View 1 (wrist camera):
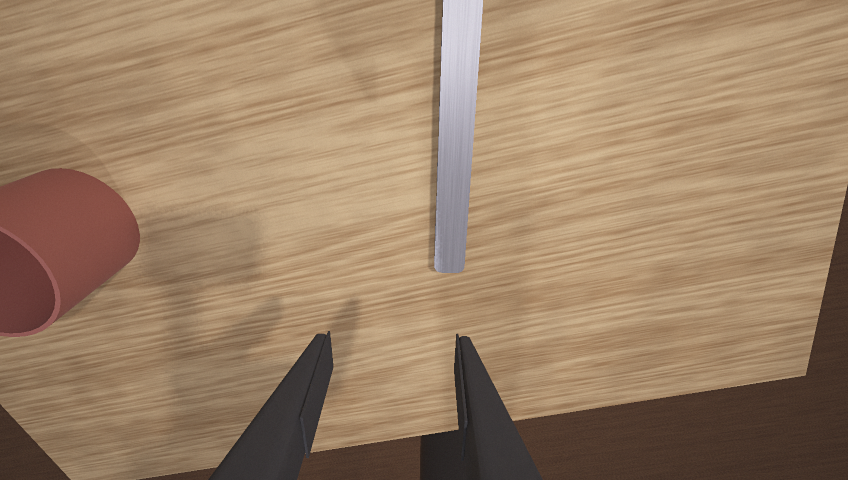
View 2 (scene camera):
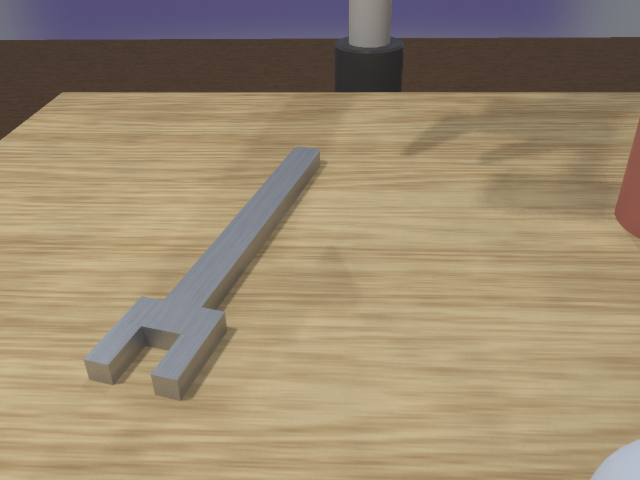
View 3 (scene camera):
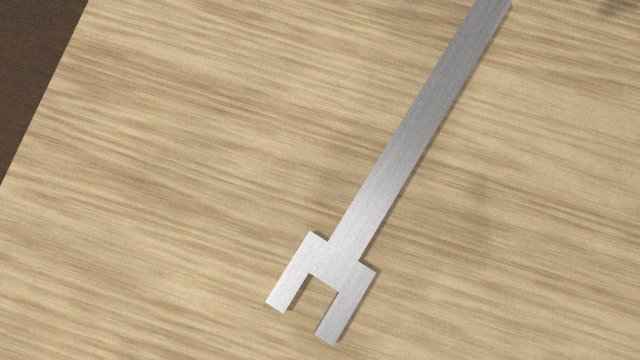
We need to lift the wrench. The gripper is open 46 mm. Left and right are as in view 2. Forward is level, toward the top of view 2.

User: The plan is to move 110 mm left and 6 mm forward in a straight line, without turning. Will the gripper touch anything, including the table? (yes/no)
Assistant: no
